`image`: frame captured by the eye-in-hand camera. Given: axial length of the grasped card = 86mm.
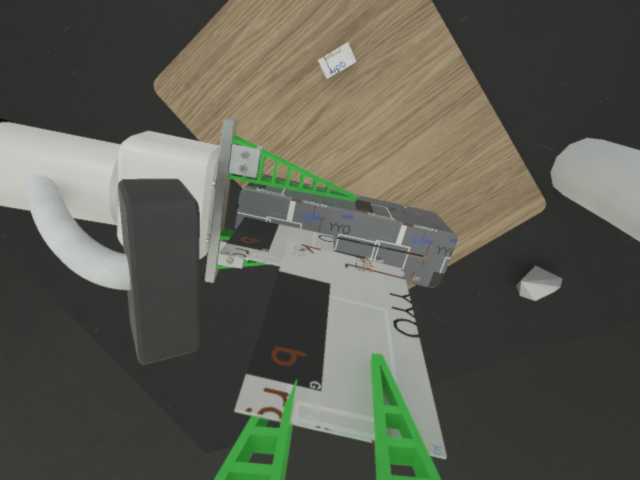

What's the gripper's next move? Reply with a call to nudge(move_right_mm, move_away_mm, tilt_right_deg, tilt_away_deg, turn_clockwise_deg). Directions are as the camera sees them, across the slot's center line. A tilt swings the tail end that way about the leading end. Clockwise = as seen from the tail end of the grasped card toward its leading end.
nudge(18.5, 23.1, 5, -6, -2)

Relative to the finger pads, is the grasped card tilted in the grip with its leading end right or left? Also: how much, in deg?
0 deg

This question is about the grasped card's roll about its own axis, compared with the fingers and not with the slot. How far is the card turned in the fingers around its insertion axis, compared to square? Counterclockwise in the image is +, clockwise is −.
-13°

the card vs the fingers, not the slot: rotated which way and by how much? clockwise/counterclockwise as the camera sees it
clockwise, 13°
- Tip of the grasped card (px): (346, 255)
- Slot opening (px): (380, 247)
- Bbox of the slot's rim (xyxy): [338, 237, 422, 256]
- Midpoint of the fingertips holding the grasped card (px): (336, 356)
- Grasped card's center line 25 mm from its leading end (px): (345, 287)
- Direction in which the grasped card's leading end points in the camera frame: [0.08, -0.48, 0.88]
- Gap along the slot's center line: 51.4 mm
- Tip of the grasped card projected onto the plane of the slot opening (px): (342, 219)
